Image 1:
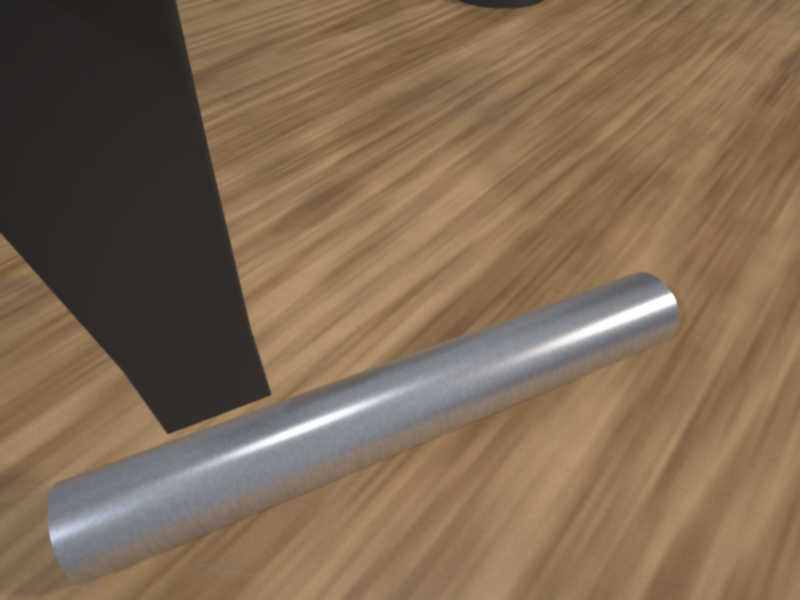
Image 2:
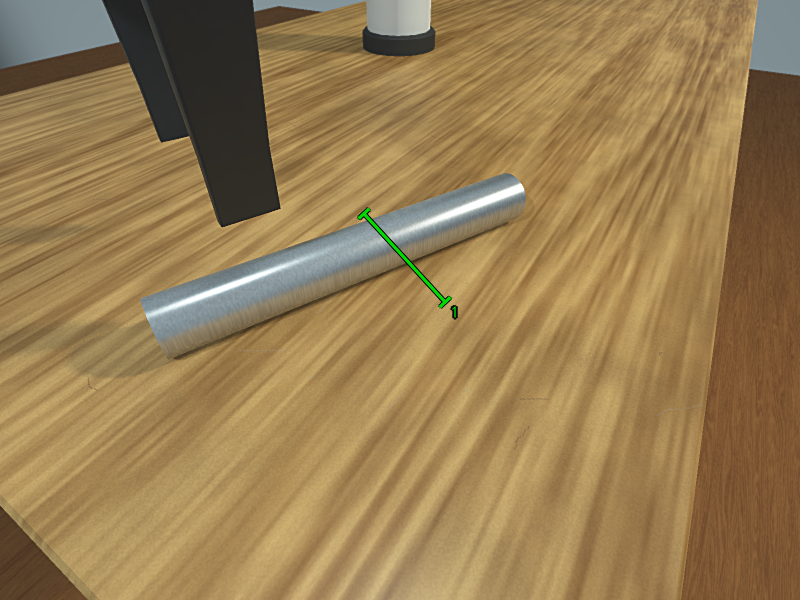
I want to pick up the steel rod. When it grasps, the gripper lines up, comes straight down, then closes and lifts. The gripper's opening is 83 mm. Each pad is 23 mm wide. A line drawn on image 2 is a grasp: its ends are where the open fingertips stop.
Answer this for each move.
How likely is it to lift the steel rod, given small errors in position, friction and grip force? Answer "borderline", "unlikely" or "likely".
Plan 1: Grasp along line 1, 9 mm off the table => likely
